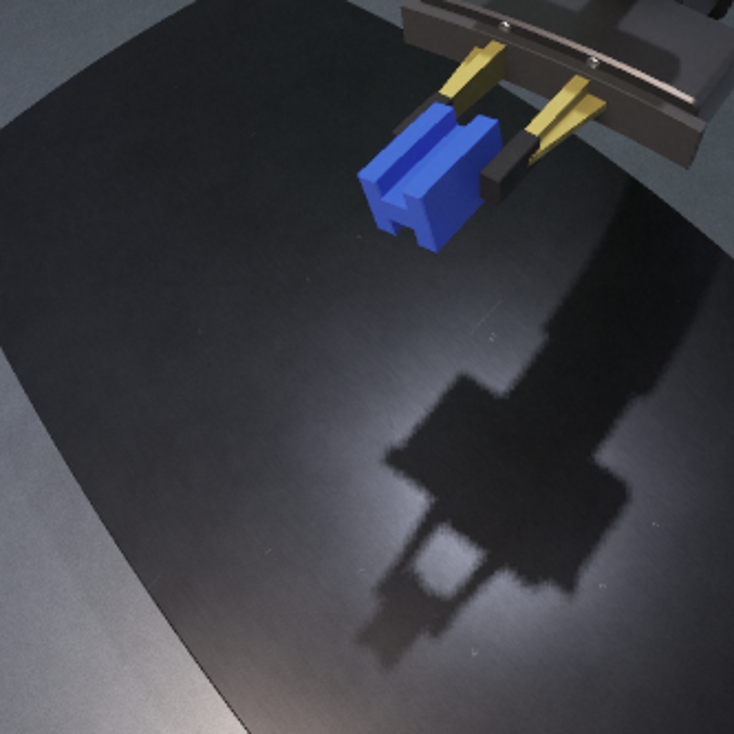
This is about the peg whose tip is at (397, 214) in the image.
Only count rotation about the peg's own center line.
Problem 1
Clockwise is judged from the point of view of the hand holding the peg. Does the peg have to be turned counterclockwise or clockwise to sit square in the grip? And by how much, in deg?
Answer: counterclockwise, 10°
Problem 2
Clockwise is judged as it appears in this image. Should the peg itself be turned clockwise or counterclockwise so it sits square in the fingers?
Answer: clockwise
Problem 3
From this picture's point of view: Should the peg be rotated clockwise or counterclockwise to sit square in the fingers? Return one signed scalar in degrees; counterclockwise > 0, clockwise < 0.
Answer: -10
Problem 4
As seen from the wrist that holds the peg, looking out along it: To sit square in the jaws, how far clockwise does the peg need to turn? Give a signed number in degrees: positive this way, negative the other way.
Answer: -10
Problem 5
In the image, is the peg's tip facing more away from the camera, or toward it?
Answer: toward
